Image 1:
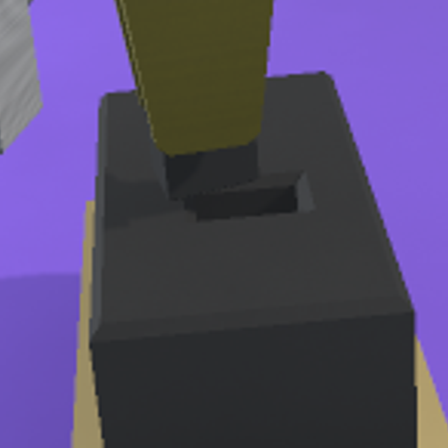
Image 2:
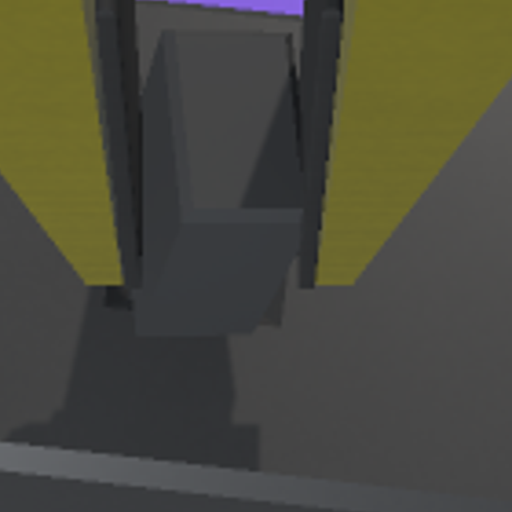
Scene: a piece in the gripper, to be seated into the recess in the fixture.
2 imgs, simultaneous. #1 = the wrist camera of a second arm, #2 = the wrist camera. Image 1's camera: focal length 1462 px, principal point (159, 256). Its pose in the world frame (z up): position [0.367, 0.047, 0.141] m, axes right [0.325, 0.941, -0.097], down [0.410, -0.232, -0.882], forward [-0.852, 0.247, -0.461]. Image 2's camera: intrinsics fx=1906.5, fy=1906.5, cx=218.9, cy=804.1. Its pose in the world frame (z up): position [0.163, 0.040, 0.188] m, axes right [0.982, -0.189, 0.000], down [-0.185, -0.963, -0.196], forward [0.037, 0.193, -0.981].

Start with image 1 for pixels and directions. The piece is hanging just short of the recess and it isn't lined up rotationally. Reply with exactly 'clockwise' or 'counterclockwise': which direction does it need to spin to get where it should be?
clockwise

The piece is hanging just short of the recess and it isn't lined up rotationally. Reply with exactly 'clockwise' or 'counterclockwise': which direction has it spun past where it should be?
counterclockwise

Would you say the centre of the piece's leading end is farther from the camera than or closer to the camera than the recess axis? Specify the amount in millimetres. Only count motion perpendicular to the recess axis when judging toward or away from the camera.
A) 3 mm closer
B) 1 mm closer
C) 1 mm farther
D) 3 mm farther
C

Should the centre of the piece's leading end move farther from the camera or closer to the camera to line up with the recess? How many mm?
Closer, 1 mm

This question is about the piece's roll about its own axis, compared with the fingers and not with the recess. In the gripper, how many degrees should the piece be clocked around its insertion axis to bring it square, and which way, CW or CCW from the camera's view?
6° CW

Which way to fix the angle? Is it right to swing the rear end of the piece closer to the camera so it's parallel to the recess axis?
No

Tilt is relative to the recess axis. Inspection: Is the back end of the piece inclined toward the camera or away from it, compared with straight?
The back end is inclined 12° toward the camera.

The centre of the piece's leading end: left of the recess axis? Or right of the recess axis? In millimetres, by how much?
Left, 6 mm

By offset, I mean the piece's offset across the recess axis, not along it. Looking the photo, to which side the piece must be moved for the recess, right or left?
Right
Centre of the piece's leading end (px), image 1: (205, 176)
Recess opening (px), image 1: (247, 195)
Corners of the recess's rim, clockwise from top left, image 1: (193, 185), (295, 175), (303, 206), (196, 216)
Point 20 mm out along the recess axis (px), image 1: (237, 72)
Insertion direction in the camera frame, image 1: [0.10, 0.88, 0.46]
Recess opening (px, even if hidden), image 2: (207, 207)
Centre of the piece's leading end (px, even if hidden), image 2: (184, 254)
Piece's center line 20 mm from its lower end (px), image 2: (237, 126)
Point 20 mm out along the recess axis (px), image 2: (205, 66)
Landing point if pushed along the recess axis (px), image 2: (184, 274)
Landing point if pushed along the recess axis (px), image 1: (207, 196)
